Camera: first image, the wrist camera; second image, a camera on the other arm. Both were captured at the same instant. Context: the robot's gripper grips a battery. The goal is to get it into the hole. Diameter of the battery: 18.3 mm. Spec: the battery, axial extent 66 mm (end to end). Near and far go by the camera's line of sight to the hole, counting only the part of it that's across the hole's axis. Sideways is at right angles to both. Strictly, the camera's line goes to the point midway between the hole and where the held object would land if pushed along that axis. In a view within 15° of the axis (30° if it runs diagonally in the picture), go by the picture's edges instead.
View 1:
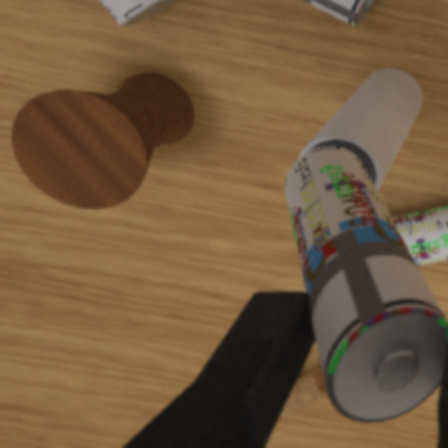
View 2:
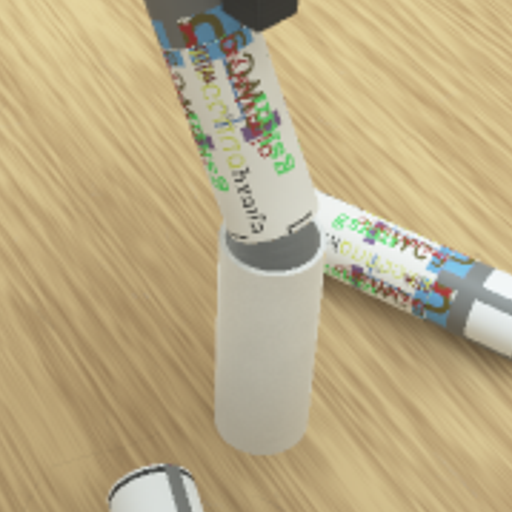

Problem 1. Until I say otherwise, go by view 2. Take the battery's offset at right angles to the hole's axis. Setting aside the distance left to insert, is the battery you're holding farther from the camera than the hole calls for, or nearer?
Nearer
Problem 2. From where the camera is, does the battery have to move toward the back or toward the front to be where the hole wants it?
back
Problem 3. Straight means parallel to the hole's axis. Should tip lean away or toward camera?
away
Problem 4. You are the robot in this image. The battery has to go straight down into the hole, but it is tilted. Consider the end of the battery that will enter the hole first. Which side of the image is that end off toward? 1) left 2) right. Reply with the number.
2
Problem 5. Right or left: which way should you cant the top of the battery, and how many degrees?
Right, 21 degrees
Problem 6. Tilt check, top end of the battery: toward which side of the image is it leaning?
Left
